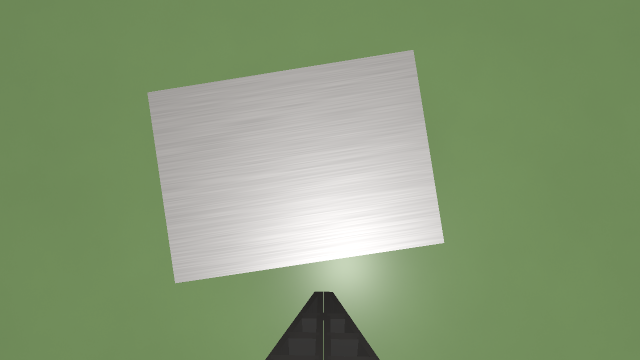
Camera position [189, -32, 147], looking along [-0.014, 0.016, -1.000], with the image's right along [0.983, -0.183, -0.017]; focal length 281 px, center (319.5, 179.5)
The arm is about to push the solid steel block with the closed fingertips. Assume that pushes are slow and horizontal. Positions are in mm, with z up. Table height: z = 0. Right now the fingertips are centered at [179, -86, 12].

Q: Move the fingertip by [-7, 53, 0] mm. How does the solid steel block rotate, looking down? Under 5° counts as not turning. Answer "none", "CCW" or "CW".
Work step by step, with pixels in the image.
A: The push goes from [323, 298] to [288, 193].
In the image, it goes mostly up.
The center of mass is at [301, 170].
The push's line passes left of the center of mass.
Pushing up, left of the center of mass, turns it clockwise.
Answer: CW
